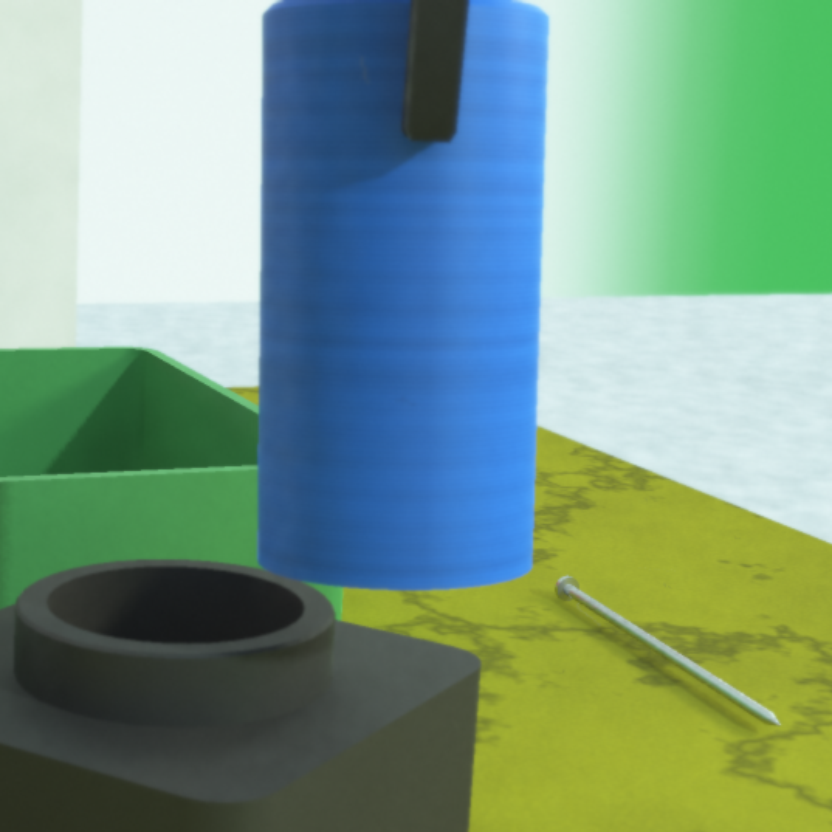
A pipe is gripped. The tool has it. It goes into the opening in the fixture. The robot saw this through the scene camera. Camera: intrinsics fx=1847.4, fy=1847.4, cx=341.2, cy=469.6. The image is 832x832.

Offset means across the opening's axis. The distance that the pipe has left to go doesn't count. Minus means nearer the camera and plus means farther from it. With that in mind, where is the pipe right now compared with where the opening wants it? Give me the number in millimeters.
-15 mm
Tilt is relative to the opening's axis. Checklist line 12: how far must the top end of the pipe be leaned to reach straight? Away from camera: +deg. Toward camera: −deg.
-5°
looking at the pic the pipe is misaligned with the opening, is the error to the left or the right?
to the right
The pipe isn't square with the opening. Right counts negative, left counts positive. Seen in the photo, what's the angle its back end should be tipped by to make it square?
-2°
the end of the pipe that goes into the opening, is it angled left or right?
right
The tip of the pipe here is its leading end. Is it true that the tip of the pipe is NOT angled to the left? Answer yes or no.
yes
